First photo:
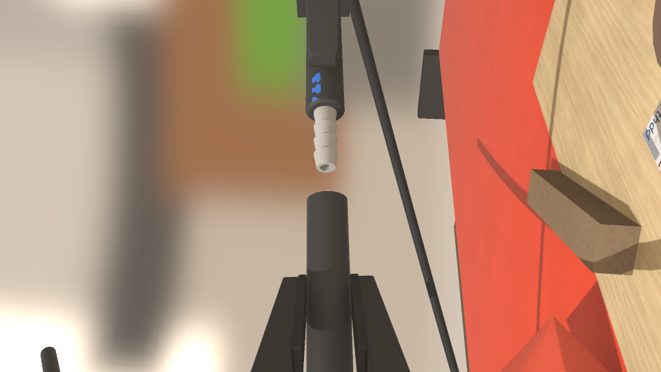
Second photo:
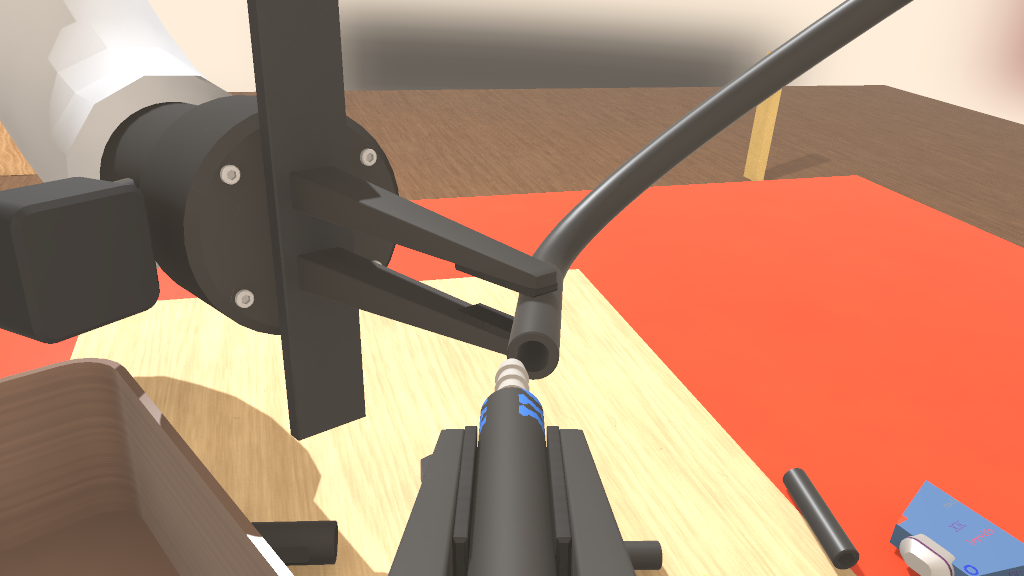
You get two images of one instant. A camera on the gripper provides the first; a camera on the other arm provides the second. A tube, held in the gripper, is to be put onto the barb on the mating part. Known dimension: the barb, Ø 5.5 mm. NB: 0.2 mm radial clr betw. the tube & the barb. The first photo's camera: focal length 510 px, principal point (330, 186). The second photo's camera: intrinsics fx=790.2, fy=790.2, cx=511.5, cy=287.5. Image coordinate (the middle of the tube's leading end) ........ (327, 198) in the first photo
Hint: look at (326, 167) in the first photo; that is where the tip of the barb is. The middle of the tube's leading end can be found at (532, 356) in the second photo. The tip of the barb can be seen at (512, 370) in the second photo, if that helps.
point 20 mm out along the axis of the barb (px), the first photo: (327, 251)
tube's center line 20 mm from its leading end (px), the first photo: (328, 288)
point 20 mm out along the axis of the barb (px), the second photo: (512, 326)
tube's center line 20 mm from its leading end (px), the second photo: (538, 315)
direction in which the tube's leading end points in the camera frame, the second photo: [-0.08, 0.32, -0.94]
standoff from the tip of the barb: 6 mm
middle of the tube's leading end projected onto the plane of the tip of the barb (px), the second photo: (533, 371)
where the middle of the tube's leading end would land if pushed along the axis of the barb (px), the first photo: (326, 175)
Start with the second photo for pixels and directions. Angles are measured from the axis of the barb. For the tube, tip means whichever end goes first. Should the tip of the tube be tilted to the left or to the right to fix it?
The tip should be tilted to the right.
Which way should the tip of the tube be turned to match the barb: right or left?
Right
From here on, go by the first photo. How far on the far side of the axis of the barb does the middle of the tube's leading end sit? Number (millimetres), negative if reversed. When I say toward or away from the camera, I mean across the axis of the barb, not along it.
4
